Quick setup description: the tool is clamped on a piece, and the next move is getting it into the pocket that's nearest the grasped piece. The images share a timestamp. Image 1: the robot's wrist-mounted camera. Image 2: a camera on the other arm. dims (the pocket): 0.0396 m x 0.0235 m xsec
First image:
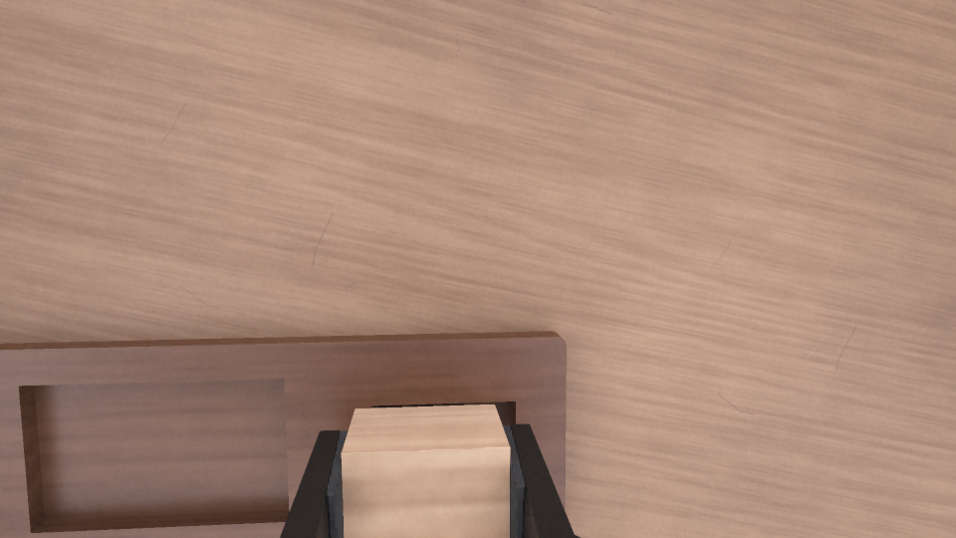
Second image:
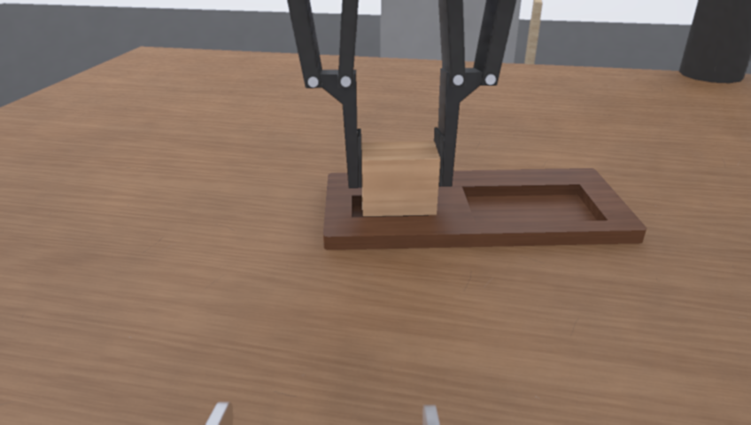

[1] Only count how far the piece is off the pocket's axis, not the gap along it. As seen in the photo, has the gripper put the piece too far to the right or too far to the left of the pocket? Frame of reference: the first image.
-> It has put it too far to the left.
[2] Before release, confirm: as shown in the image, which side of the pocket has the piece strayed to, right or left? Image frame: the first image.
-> Left
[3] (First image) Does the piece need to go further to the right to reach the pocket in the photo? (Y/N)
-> Y
